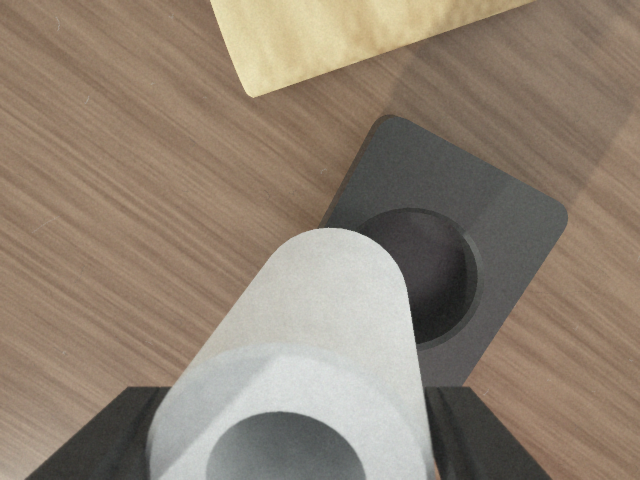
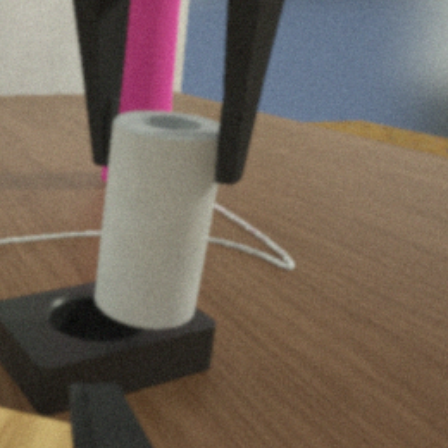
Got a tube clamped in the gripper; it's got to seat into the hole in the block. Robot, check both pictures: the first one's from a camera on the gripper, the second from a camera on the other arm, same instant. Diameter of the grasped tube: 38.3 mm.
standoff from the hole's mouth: 12.8 mm
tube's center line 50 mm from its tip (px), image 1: (305, 403)
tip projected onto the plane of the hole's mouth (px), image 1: (331, 285)
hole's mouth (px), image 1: (407, 282)
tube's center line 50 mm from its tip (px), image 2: (161, 179)

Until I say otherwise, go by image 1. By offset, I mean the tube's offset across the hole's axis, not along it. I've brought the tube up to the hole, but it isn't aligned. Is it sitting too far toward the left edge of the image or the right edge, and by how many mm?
The left edge, 20.6 mm

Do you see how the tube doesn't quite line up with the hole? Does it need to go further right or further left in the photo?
It needs to go further right.

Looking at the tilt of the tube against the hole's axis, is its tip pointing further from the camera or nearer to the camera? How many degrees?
further, 2°

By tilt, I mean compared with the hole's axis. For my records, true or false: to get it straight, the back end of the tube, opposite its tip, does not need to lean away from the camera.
False
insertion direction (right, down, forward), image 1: [0.03, -0.25, 0.97]

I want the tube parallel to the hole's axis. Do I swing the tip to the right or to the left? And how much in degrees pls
left, 4°
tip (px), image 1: (331, 301)
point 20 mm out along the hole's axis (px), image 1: (418, 309)
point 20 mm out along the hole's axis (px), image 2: (98, 271)
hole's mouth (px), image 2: (95, 315)
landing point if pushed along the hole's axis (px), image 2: (141, 330)
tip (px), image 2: (144, 301)
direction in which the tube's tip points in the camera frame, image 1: [0.10, -0.22, 0.97]
